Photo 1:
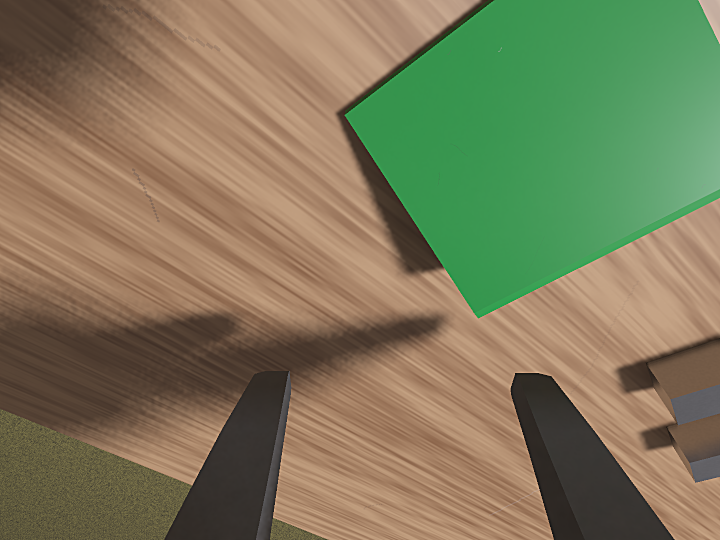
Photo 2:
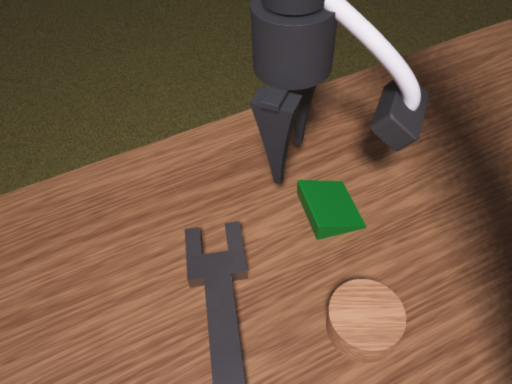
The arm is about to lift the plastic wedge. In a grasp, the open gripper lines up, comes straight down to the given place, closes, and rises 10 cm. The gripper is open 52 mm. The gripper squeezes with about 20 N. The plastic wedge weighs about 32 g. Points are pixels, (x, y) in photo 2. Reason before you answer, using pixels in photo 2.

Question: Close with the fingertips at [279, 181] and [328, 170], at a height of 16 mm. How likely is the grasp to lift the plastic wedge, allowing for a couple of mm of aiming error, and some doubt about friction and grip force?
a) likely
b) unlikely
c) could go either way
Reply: Way in: clear.
Between the pads: nothing. They close 4 mm to the side of it.
Answer: b
